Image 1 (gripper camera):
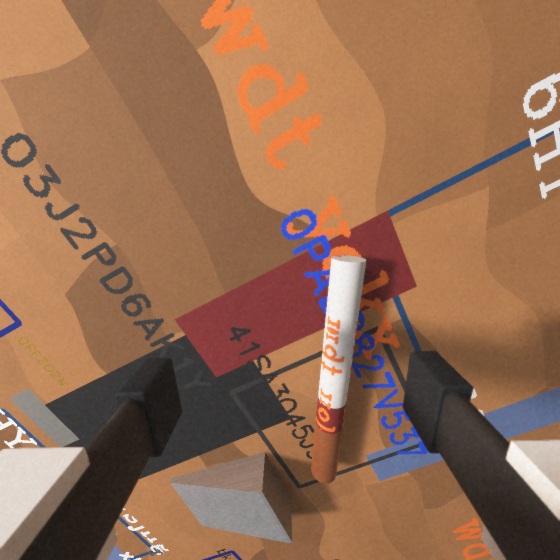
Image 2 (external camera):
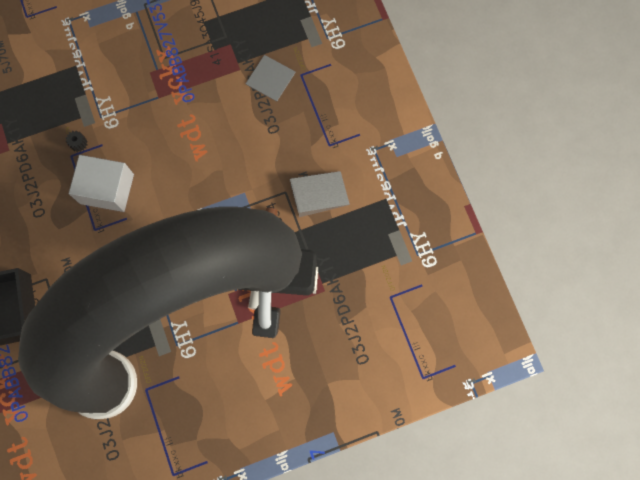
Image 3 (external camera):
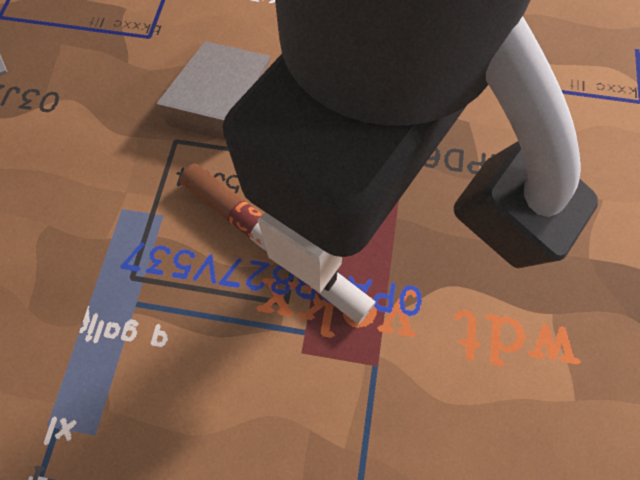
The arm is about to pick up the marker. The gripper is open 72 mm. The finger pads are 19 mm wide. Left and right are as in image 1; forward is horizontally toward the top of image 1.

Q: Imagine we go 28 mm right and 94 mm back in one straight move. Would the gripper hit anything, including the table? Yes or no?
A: No
